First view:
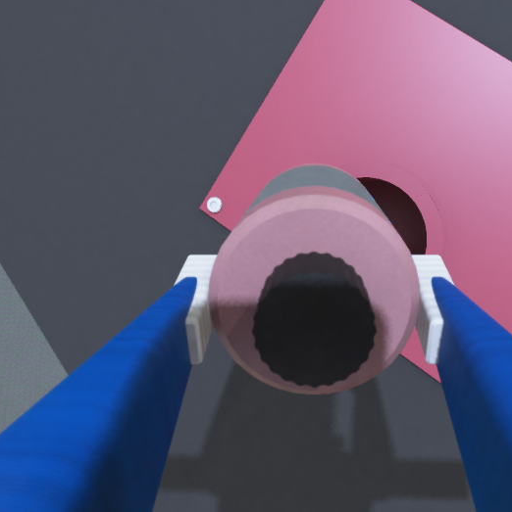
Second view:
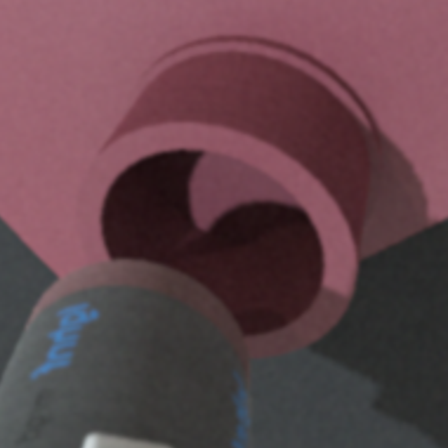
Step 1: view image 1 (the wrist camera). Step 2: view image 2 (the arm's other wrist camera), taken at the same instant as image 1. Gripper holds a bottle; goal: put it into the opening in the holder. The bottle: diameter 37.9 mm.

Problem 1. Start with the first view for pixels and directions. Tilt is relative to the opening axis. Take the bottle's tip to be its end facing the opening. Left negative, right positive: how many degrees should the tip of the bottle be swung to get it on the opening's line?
13°

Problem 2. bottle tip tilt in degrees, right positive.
-13

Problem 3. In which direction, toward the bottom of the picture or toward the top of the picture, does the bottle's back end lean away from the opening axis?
down

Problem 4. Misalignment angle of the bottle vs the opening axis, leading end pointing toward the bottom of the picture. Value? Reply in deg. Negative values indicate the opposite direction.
-9

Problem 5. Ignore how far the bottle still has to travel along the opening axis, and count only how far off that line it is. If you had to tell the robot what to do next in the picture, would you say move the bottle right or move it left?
I'd say move it right.

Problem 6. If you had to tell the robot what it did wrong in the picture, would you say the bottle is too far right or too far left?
I'd say it's too far left.

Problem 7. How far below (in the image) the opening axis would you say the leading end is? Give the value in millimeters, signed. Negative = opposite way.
-5

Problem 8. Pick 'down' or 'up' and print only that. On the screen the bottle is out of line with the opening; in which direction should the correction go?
down
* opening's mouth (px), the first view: (363, 239)
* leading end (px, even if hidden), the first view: (314, 225)
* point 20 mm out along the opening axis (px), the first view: (354, 244)
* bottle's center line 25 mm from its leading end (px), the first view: (314, 246)
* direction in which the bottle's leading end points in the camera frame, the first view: [0.00, -0.25, 0.97]
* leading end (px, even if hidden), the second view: (136, 354)
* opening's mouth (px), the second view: (206, 247)
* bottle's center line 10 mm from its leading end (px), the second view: (127, 392)
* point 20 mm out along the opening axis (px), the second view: (174, 325)
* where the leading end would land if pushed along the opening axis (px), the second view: (166, 286)
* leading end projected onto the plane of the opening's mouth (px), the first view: (326, 223)

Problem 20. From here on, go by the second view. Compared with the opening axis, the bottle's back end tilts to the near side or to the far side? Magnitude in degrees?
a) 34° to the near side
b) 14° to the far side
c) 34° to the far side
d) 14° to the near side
d

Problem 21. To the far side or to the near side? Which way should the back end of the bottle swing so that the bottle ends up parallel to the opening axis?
far side

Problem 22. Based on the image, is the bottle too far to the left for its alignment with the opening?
Yes

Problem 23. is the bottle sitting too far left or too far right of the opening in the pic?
too far left
